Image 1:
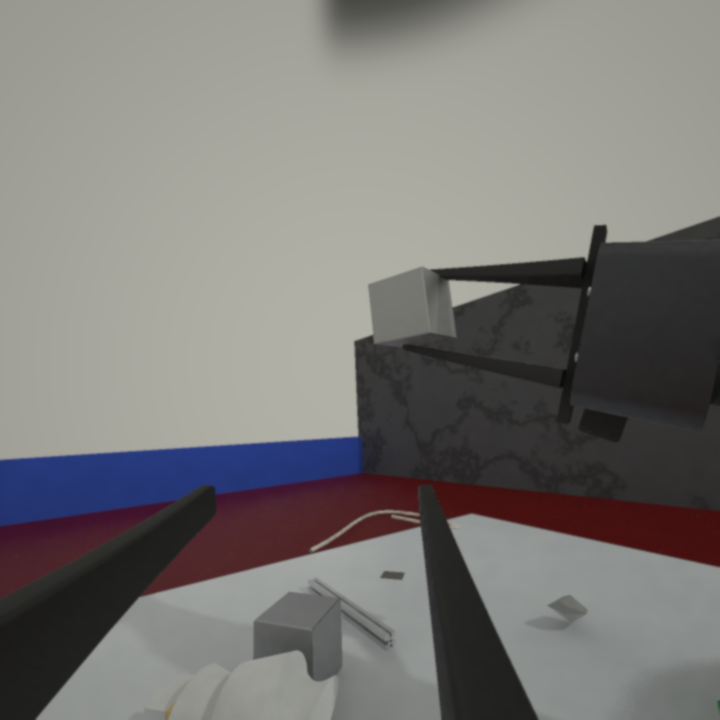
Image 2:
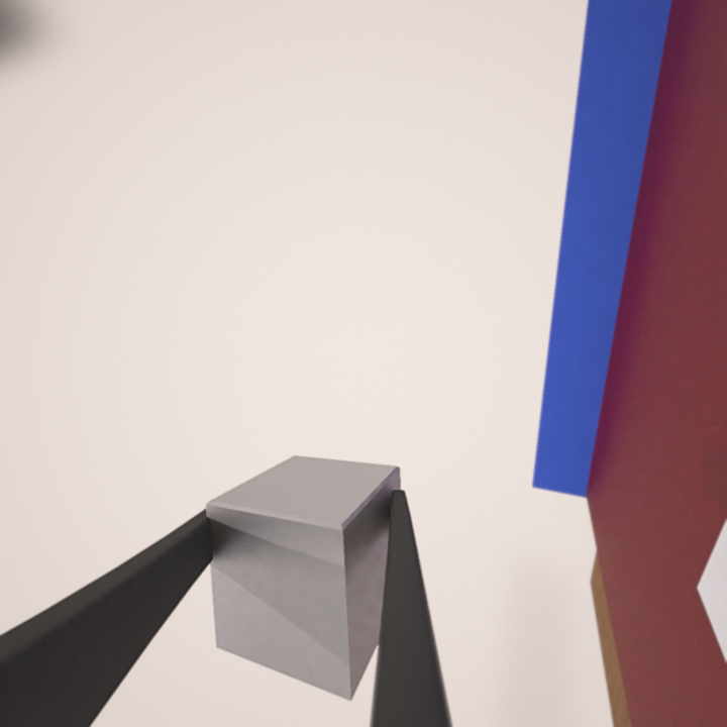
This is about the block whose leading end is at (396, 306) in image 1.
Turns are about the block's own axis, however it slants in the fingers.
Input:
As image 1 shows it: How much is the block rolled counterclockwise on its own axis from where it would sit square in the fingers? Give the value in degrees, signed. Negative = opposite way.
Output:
+18
